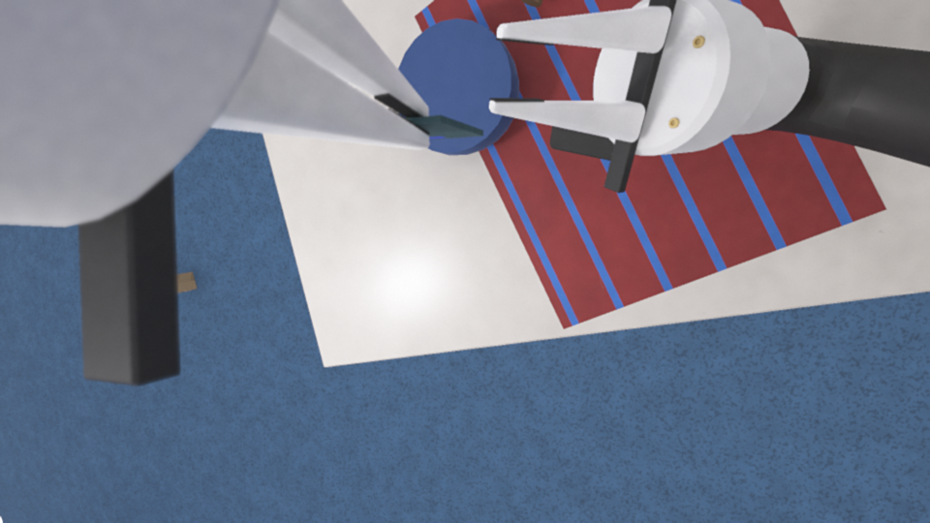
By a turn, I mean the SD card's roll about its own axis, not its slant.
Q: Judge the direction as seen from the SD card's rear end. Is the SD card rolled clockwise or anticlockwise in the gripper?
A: Clockwise

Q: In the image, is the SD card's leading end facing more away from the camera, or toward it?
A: Away

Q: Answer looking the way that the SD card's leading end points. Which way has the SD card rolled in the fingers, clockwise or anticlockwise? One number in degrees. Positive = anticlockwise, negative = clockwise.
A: -4

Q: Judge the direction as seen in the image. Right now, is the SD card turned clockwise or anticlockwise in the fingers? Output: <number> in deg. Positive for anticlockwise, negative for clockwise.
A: -4

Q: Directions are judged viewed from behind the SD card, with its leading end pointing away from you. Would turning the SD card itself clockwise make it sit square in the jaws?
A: No
